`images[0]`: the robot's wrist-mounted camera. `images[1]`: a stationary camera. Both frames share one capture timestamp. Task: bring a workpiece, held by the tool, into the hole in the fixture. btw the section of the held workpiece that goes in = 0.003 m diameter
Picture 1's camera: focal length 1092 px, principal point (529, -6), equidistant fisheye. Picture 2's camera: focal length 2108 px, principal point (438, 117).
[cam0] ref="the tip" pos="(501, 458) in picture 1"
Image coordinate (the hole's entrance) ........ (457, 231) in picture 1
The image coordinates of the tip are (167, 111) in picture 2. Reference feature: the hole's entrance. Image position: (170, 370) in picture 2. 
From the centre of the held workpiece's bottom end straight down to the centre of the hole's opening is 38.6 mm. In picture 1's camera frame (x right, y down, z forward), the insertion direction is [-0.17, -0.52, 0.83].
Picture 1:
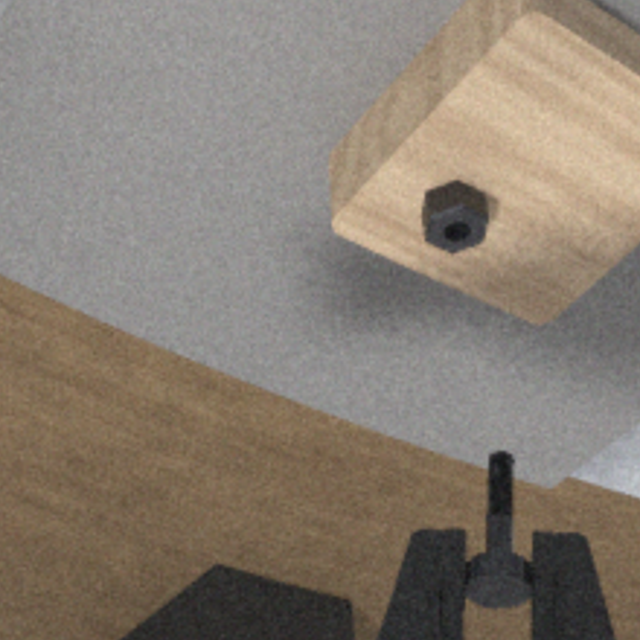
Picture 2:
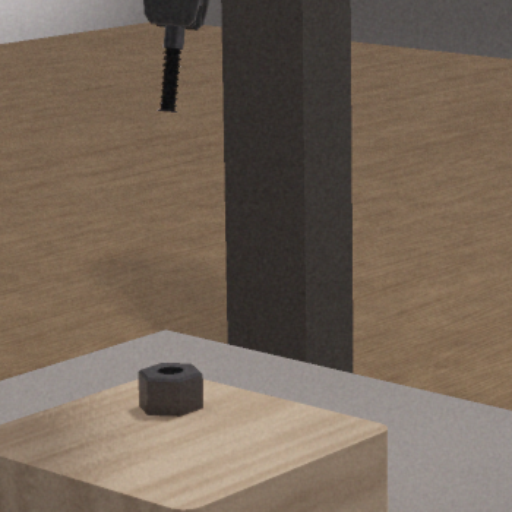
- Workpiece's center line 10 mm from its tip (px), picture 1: (499, 527)
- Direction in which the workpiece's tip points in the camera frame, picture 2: [-0.09, 1.00, 0.00]
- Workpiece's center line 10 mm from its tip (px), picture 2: (173, 42)
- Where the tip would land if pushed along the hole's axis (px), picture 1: (458, 229)
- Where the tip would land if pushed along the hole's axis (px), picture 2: (173, 370)
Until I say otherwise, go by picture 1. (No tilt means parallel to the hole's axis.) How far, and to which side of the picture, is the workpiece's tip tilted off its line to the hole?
9° to the right
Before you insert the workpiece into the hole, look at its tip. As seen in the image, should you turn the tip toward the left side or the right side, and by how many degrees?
The left side, 9 degrees
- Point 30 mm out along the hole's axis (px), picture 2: (165, 170)
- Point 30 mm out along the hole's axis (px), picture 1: (489, 402)
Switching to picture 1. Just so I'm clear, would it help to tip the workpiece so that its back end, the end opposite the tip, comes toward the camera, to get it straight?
No
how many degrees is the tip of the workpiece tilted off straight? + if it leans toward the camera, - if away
-7°
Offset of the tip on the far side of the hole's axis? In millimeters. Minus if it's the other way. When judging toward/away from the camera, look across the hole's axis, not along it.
-0.5
